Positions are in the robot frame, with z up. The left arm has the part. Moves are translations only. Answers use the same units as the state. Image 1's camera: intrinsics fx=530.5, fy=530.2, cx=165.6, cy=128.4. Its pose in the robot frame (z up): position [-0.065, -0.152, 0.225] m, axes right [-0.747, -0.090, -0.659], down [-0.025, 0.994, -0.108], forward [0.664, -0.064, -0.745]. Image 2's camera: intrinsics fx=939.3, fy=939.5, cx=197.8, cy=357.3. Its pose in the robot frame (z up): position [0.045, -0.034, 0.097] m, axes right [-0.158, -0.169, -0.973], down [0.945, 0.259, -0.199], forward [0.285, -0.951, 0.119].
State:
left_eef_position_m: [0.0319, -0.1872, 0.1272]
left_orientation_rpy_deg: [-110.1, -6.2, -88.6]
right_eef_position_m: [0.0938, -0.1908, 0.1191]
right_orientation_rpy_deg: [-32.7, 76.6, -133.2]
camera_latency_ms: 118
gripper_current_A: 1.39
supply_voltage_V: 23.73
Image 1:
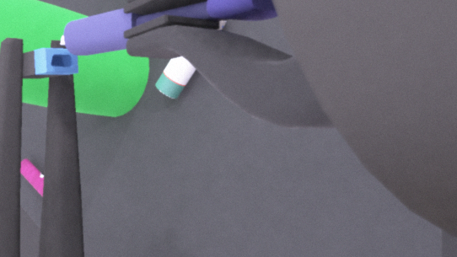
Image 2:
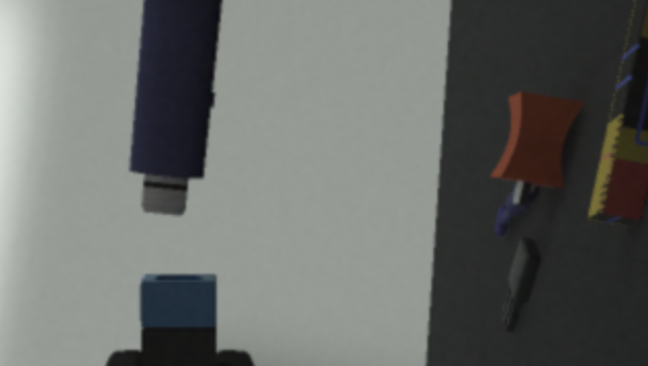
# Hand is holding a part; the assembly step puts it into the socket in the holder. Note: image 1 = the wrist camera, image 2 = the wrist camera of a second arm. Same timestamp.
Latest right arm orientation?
[-32.7, 76.6, -133.2]
